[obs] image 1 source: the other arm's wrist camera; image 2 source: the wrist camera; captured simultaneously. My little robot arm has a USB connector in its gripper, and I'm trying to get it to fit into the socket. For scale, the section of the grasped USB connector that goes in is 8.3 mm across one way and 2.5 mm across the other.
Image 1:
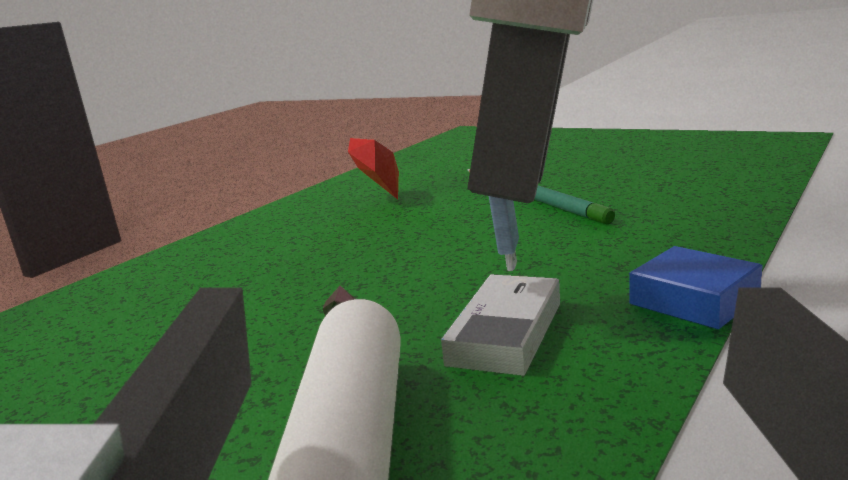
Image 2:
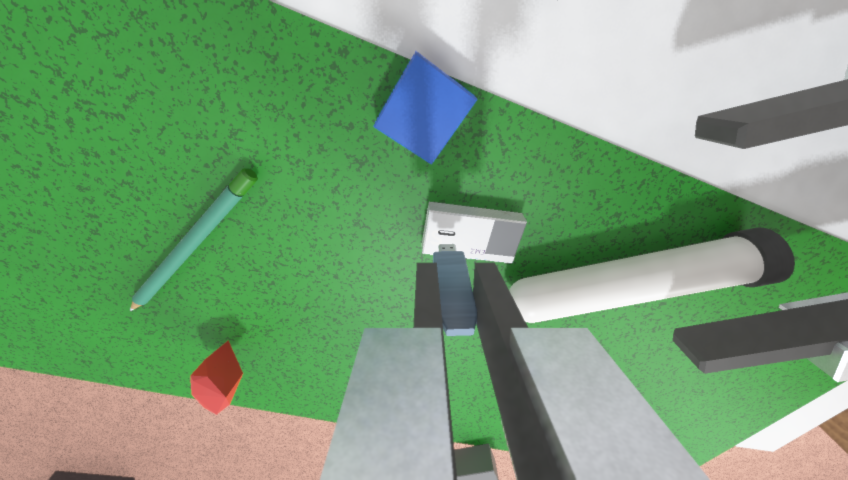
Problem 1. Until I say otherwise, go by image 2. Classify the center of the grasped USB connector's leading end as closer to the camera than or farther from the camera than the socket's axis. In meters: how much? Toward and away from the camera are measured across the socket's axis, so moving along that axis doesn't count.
farther, 0.0021 m

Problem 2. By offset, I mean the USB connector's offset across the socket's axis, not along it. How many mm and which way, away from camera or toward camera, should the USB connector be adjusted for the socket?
2.1 mm toward the camera.

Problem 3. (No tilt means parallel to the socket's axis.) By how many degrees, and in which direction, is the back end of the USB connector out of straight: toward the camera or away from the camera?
4.7°, away from the camera
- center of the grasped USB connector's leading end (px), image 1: (512, 266)
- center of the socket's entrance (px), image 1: (520, 287)
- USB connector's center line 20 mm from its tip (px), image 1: (503, 209)
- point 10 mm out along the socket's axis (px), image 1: (518, 260)
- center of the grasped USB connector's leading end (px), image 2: (446, 245)
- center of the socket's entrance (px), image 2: (446, 233)
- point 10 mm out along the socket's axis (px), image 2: (448, 244)
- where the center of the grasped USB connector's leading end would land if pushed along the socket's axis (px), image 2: (445, 236)
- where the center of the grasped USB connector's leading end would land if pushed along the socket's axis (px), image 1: (513, 287)
